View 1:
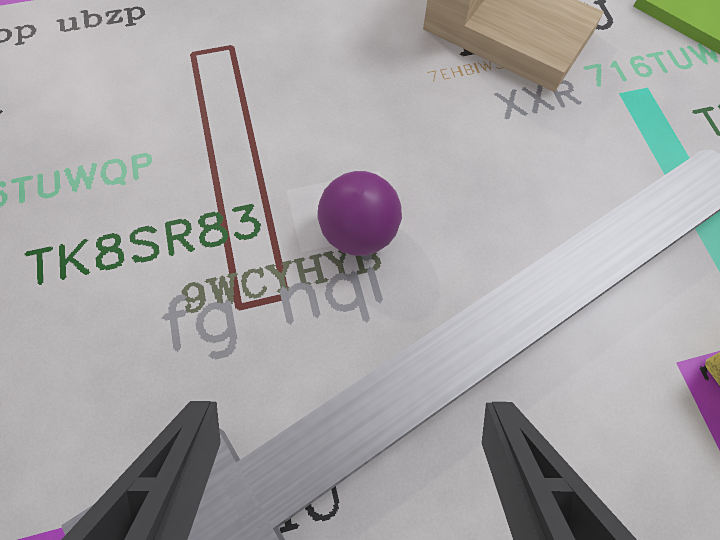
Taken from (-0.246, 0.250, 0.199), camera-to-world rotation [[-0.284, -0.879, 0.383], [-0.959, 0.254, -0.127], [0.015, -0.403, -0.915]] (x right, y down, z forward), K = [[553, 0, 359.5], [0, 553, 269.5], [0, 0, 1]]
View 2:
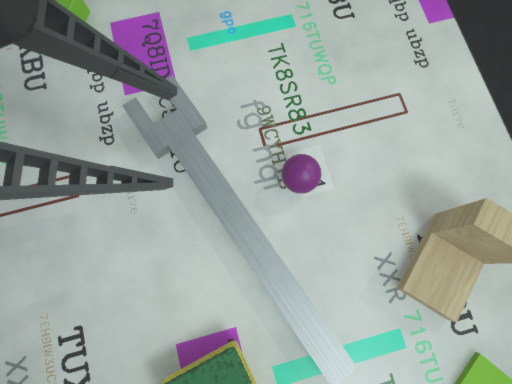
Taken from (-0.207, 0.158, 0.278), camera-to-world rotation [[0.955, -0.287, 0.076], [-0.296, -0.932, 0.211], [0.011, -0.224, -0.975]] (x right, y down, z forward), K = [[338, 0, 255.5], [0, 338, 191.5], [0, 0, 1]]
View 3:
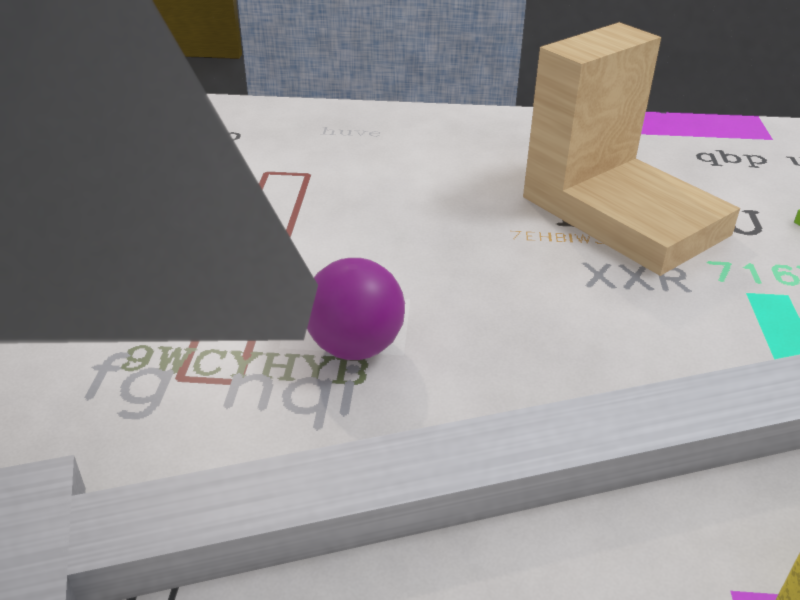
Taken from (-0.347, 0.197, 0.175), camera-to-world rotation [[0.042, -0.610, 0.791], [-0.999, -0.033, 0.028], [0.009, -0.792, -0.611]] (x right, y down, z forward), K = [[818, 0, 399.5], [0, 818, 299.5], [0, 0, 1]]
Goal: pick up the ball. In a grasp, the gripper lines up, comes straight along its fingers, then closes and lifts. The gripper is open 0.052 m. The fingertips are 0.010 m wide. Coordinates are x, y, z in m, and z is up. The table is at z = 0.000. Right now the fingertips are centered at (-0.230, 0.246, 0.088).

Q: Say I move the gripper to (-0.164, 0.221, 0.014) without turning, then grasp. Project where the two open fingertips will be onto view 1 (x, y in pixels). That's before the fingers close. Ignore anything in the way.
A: (296, 255) and (436, 256)

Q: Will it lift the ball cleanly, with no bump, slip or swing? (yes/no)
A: no
